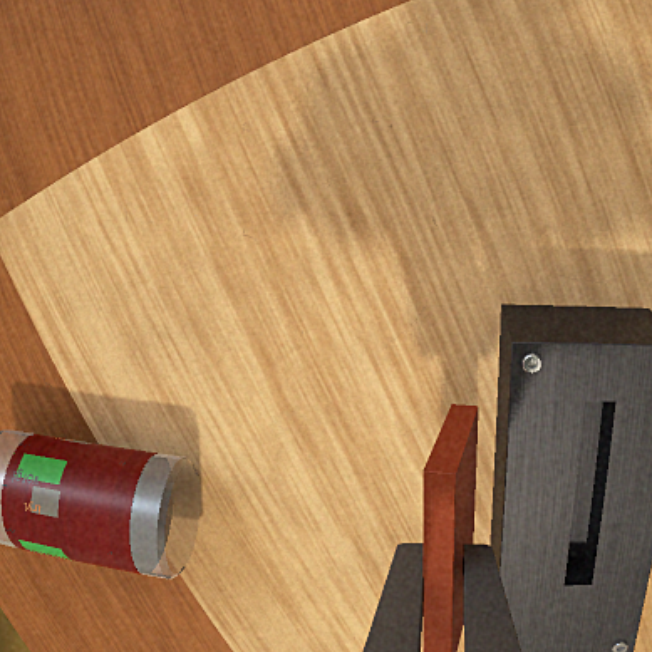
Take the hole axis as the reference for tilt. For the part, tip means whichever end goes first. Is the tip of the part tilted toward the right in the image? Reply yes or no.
yes

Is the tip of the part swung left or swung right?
It's swung right.

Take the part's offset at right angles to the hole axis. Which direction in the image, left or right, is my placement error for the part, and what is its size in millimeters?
Left, 35 mm

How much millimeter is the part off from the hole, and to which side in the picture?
35 mm to the left

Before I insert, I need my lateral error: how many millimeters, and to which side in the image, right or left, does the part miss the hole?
35 mm, left

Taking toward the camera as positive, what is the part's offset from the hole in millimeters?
11 mm

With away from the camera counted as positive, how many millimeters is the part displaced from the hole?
-11 mm

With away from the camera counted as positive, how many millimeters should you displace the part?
11 mm
